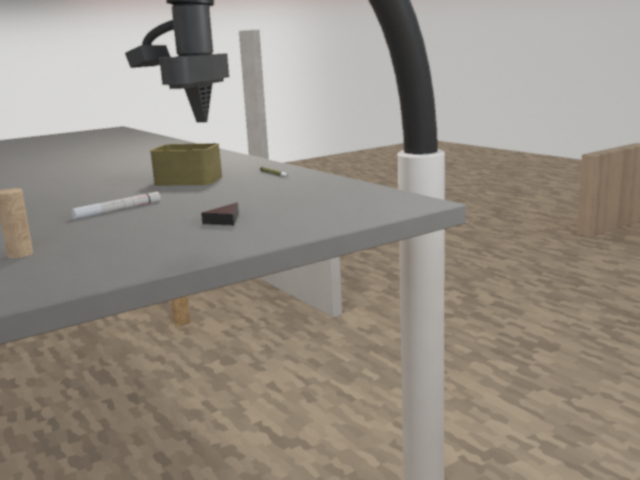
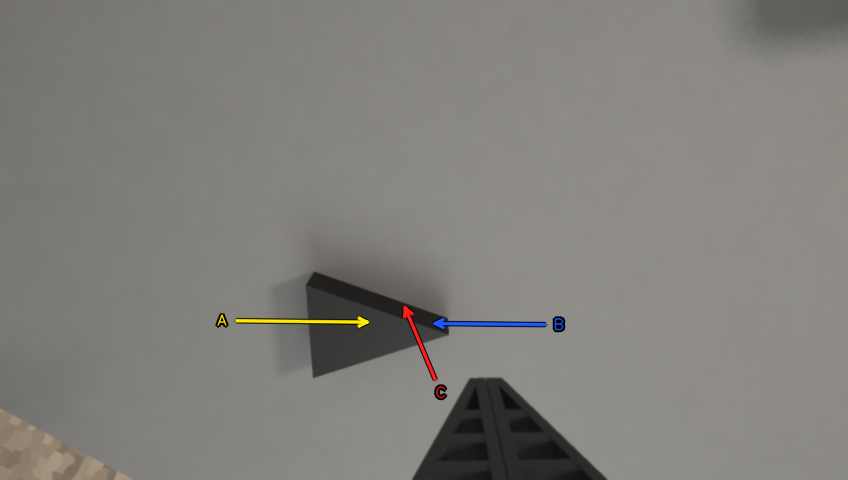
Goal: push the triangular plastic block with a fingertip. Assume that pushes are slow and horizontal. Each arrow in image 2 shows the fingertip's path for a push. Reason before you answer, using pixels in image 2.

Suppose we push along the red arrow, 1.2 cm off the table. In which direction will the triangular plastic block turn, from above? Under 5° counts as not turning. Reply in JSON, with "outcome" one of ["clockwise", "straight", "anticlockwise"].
Center of mass: (358, 325)
Path: (435, 379) to (405, 307)
Looking along the push, its line passes 2.6 cm right of the center of mass.
Pushing on the right turns it counterclockwise.
Answer: {"outcome": "anticlockwise"}
